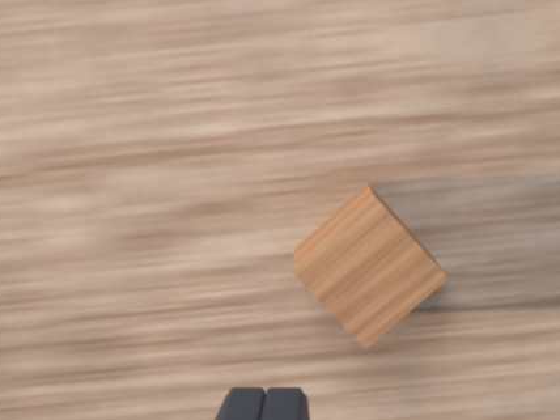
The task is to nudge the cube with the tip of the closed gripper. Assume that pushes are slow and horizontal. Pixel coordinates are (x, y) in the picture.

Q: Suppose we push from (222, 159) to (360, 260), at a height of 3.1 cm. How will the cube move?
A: It slides along with almost no turn.

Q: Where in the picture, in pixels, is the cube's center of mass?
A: (366, 261)
